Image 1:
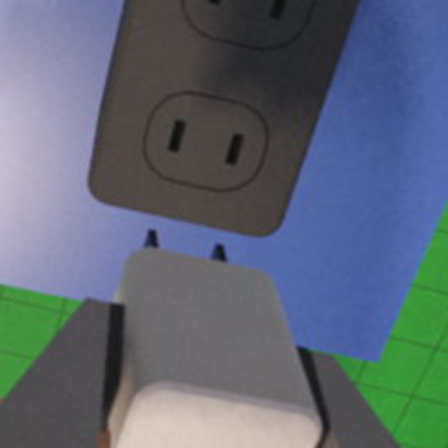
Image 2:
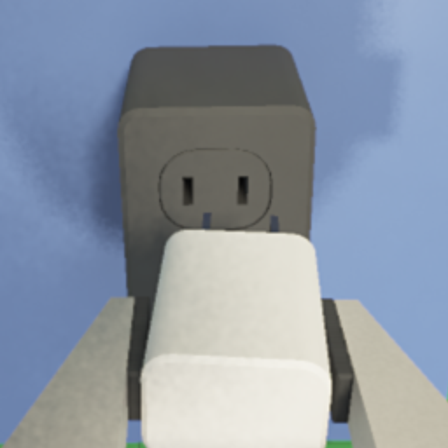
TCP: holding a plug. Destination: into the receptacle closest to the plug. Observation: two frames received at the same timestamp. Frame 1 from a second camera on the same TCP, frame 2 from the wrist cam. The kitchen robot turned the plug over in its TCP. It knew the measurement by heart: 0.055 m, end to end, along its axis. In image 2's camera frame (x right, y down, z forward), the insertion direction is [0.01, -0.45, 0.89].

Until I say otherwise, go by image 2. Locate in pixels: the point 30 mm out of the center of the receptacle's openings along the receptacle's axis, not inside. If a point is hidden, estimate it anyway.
x=219, y=255
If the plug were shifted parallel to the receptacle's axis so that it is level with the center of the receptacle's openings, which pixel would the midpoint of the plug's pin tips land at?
x=232, y=156
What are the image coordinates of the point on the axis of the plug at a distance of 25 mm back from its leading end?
x=237, y=298
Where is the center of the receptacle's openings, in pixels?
x=215, y=190
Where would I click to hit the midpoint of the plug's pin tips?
x=240, y=227
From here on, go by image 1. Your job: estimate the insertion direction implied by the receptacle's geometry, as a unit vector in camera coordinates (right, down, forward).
[0.01, -0.45, 0.89]
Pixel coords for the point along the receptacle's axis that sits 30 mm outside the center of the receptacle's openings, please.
x=213, y=202
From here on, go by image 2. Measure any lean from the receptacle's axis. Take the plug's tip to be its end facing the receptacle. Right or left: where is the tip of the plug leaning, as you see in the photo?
right
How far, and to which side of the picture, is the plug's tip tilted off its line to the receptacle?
4° to the right
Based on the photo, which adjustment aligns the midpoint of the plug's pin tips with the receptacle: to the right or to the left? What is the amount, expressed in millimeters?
4.6 mm left
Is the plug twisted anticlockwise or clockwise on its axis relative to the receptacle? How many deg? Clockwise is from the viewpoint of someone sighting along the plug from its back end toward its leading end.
2° clockwise
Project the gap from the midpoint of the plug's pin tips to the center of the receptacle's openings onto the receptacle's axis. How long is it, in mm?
34.5 mm
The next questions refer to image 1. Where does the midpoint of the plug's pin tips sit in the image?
x=181, y=250
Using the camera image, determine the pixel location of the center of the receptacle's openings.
x=205, y=142
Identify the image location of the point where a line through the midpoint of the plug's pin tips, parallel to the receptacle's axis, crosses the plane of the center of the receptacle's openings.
x=177, y=175
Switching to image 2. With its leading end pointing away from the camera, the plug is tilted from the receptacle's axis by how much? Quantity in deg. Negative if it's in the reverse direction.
0
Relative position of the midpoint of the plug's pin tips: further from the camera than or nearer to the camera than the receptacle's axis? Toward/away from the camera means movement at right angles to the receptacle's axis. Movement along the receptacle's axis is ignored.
Nearer
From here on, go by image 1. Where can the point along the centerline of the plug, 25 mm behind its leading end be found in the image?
x=194, y=326
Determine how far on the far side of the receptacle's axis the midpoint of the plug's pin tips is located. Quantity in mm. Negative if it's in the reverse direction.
+7.0
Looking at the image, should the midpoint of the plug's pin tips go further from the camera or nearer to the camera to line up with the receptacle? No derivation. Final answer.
Nearer
